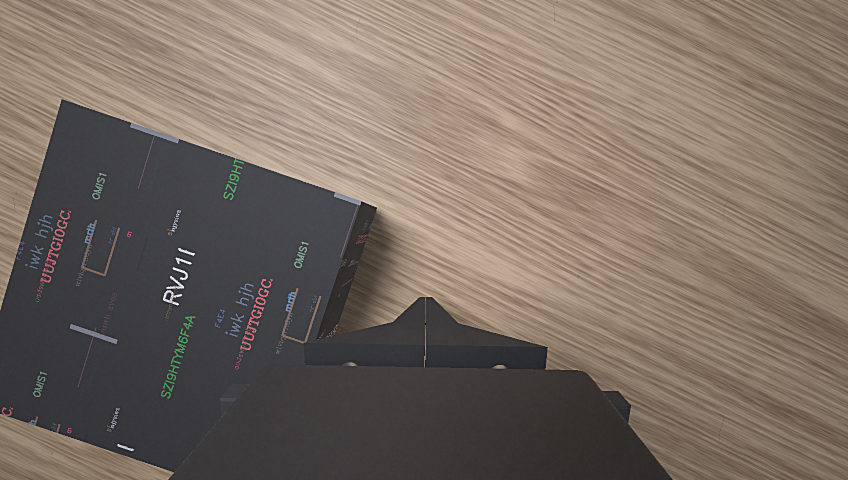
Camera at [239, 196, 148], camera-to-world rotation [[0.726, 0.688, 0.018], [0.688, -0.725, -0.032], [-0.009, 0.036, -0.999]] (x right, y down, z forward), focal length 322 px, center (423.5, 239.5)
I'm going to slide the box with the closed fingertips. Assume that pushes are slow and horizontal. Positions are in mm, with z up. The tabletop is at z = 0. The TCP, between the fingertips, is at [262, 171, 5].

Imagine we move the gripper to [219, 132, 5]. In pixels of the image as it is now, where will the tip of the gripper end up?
[294, 301]

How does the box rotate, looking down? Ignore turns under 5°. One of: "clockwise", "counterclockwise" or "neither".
neither
